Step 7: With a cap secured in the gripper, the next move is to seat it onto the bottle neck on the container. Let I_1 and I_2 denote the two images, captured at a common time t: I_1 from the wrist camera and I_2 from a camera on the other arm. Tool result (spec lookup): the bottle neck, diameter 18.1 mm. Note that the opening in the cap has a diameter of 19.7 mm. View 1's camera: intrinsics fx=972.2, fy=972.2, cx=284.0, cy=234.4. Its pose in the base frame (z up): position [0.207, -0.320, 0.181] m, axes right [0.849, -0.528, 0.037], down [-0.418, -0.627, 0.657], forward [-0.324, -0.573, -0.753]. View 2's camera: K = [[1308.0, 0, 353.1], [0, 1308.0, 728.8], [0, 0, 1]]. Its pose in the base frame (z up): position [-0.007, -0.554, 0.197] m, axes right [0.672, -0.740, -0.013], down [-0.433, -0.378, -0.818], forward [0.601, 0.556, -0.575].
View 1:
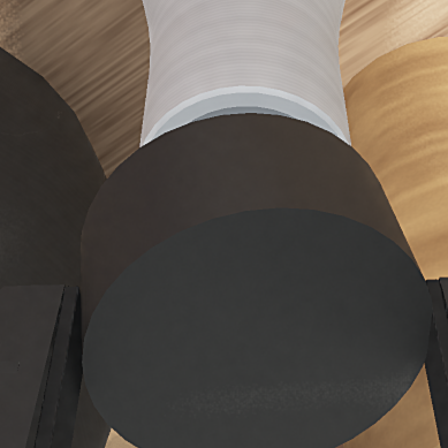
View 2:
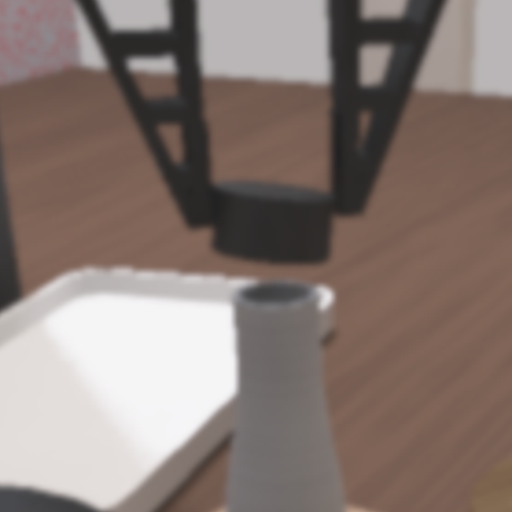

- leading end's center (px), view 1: (238, 247)
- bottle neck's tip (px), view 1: (246, 181)
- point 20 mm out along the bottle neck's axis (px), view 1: (248, 363)
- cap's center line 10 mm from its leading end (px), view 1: (258, 334)
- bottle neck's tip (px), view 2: (275, 293)
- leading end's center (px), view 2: (270, 254)
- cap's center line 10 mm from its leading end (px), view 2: (274, 200)
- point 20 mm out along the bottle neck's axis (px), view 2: (270, 188)
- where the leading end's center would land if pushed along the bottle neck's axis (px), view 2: (272, 293)
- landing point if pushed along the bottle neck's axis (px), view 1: (238, 184)
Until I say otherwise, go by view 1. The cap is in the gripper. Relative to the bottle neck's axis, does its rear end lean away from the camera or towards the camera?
towards
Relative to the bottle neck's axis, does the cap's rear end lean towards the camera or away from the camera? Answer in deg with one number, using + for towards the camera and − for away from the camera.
4
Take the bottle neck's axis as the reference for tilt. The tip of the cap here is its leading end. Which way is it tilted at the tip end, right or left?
left
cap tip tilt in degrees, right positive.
-8
